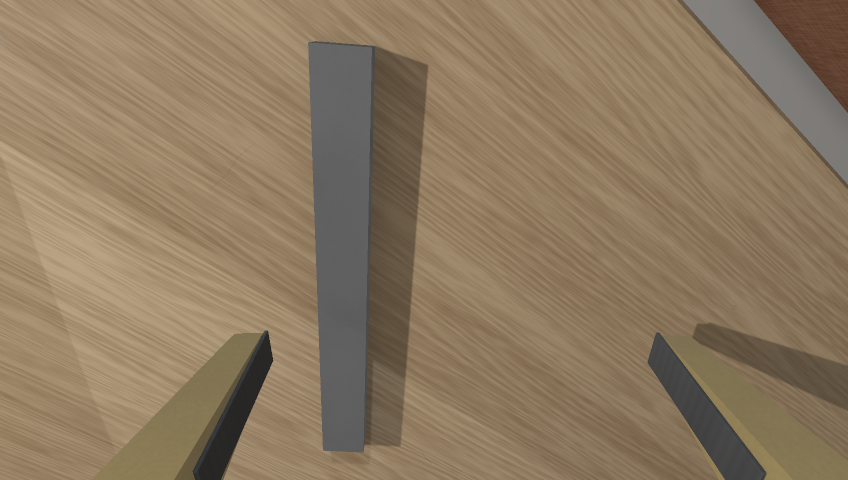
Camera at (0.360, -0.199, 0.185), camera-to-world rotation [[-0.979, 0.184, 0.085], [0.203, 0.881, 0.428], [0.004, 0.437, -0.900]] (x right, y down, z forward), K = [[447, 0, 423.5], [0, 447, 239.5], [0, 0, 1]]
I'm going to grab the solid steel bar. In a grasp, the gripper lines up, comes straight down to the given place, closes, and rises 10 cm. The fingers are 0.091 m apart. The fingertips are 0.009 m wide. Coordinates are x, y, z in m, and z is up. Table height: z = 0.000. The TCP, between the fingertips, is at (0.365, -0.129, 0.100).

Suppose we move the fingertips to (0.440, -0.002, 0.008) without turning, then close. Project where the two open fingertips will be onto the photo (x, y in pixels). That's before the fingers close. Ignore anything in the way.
(273, 438) and (436, 439)

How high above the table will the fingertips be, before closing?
0.008 m

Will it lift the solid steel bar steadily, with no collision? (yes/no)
no
